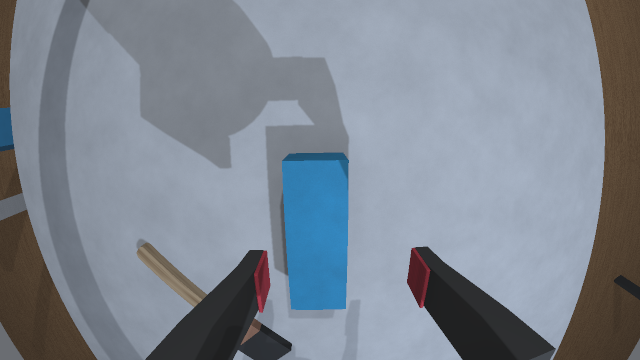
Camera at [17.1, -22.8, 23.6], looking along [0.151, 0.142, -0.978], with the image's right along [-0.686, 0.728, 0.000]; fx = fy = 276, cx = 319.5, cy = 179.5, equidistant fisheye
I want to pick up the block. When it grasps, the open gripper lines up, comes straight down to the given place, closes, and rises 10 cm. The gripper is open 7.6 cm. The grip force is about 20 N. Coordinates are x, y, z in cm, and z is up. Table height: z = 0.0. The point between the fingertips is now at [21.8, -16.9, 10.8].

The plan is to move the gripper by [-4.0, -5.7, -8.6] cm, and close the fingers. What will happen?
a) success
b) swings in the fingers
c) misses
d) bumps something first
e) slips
c

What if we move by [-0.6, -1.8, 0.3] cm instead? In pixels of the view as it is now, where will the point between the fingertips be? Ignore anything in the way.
[323, 243]

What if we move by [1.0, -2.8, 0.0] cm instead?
[287, 248]

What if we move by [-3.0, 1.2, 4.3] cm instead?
[423, 290]

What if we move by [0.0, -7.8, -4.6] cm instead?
[248, 156]
